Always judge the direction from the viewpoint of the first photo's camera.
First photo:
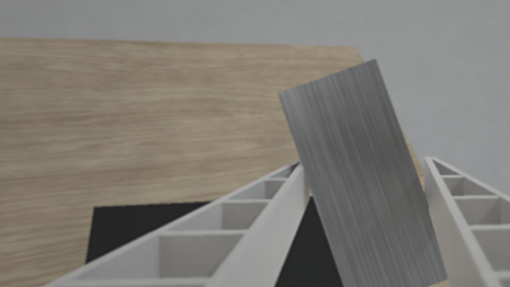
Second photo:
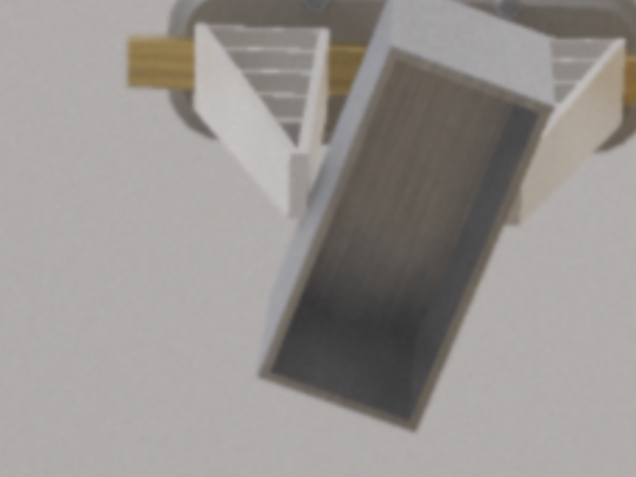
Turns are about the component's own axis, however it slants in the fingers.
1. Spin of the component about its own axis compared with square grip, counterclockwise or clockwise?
counterclockwise

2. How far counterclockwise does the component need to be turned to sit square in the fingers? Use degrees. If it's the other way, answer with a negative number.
-19
